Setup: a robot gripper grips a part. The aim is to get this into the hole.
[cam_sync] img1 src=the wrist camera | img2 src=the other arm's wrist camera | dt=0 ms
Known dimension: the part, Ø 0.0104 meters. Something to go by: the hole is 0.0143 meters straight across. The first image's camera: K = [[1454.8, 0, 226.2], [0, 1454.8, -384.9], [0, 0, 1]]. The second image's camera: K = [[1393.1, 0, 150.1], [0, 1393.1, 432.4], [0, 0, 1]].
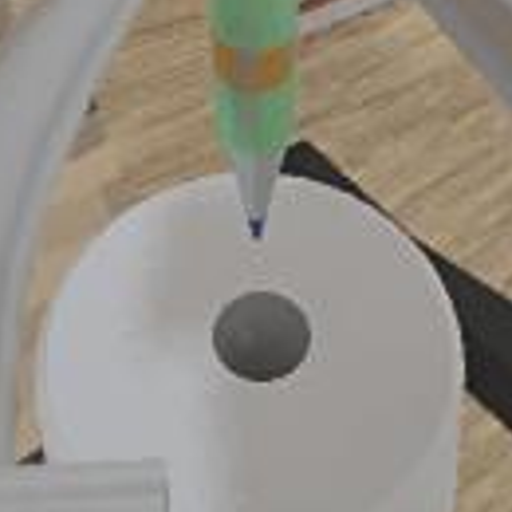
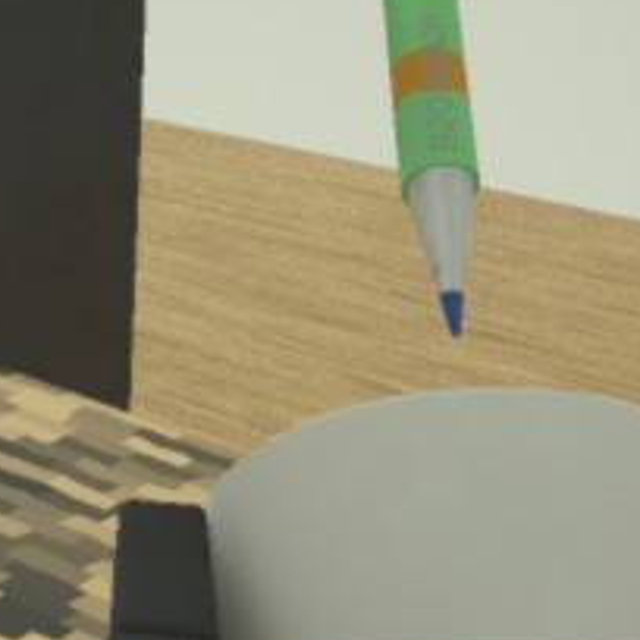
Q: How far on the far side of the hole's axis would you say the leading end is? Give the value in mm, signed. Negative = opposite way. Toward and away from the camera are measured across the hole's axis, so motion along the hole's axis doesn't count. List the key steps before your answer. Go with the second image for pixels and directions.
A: The second image: leading end at [456, 335], hole at [480, 510]
The first image: leading end at [256, 236], hole at [261, 335]
Let g be the gap along the axis, d the offset away from the second image's camera, and s the offset to the right in the second image
s ≈ -1.7 mm
In the second image it looks 21.7 mm out along the axis: 0.9 g - 0.44 d = 21.7
In the first image it looks -0.2 mm across the axis (right is positive): -0.9 d + 0.44 s = -0.2
Solving: g = 23.8 mm, d = -0.6 mm
So: -0.6

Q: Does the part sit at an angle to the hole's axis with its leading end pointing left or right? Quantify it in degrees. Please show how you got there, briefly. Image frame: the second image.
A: Leading end at [456, 335]
50 mm back along its center line: [423, 33]
If it were straight, that would be at [440, 40]
The difference has a component of 16.2 px left
At about 7.25 px/mm, that's 16.2 / 7.25 = 2.2 mm
Its back end leans asin(2.2 / 50) = 3° that way, so its leading end points right
So: 3° right
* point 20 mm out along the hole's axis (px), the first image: [258, 243]
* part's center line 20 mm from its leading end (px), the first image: [255, 140]
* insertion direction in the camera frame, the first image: [0.03, 0.87, 0.49]
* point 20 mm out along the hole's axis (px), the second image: [472, 363]
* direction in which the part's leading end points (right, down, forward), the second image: [-0.01, 0.89, -0.47]
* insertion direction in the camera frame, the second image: [-0.06, 0.87, -0.49]
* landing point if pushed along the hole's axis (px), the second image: [465, 508]
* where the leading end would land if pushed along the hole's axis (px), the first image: [260, 346]
